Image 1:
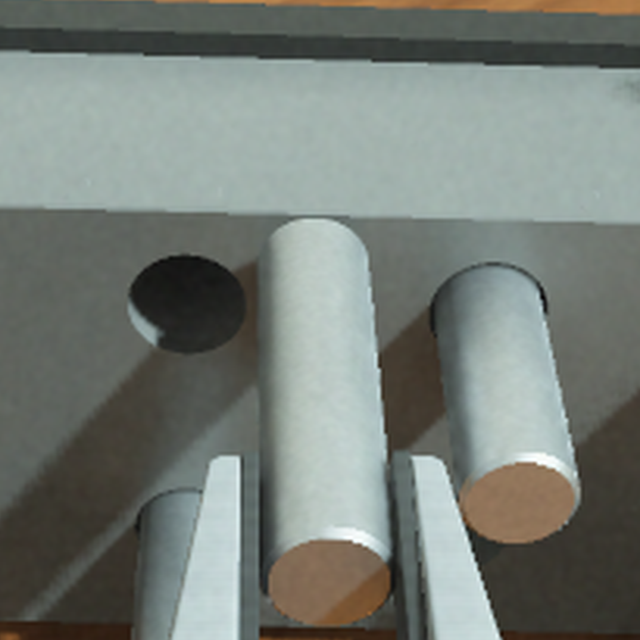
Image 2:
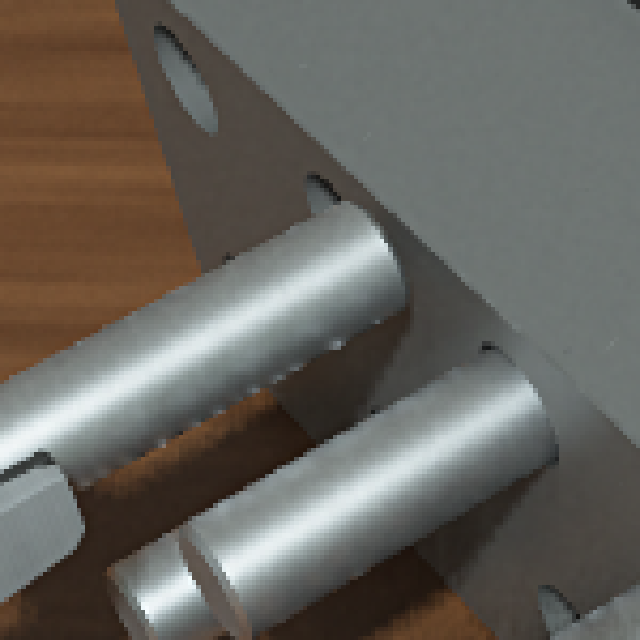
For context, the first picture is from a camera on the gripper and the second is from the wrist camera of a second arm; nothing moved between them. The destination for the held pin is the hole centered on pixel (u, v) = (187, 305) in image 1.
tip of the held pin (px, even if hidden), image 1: (312, 262)
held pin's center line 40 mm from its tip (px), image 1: (326, 530)
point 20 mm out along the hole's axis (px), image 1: (180, 426)
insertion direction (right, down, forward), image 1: [0.00, -0.69, 0.73]
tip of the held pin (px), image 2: (378, 252)
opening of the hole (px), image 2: (340, 230)
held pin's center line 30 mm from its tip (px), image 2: (70, 421)
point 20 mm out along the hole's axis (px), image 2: (146, 334)
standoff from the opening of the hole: 1.7 mm
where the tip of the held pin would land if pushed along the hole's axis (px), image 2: (395, 243)
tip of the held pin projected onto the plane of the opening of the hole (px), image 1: (312, 253)

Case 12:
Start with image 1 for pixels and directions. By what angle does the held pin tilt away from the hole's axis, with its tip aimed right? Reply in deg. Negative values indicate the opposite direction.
-1

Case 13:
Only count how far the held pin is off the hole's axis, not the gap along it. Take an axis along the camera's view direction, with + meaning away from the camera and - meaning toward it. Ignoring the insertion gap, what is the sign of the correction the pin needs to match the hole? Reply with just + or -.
+
